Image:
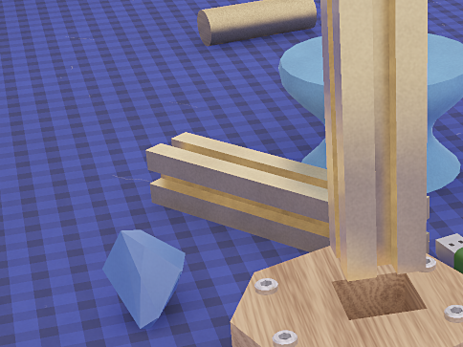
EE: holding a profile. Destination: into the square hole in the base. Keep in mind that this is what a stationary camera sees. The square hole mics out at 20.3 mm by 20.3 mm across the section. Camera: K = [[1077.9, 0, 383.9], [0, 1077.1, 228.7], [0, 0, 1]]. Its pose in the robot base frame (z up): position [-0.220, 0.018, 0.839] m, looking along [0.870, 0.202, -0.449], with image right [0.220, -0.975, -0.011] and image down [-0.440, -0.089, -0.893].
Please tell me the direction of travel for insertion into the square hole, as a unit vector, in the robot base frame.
[0.00, 0.00, -1.00]
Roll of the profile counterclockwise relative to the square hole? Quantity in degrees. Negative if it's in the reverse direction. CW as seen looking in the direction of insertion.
0
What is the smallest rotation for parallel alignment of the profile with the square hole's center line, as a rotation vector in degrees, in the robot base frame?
[0, 0, 0]
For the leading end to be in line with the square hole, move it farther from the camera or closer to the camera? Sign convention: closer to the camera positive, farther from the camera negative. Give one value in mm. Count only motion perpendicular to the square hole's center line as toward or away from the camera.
0.0
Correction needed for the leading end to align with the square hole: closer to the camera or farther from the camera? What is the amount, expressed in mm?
0.0 mm
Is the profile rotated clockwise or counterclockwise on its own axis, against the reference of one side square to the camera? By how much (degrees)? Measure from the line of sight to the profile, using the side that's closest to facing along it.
counterclockwise, 14°
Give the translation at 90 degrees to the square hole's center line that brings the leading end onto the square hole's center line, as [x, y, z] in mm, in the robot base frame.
[0.1, -0.1, 0.0]
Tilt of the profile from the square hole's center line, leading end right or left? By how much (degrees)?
0°
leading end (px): (376, 257)
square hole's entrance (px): (378, 294)
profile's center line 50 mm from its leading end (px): (373, 68)
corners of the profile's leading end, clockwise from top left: (329, 245), (403, 235), (426, 270), (347, 281)
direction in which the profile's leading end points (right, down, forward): [0.01, 0.89, 0.45]
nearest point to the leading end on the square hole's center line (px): (377, 257)
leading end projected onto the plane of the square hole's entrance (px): (377, 294)
